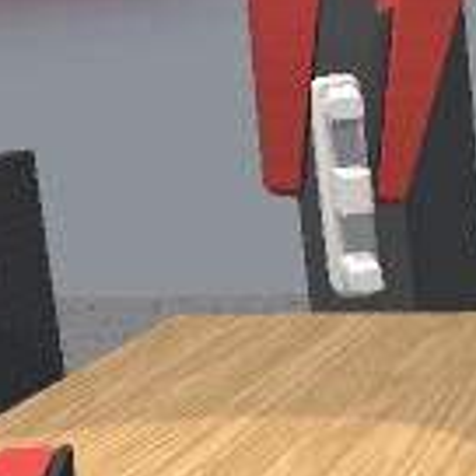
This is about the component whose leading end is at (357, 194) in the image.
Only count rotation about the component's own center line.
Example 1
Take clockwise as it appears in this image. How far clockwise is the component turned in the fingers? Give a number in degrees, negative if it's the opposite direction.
-12

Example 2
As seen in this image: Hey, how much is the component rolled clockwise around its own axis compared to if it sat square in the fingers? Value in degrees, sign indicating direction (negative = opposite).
-12
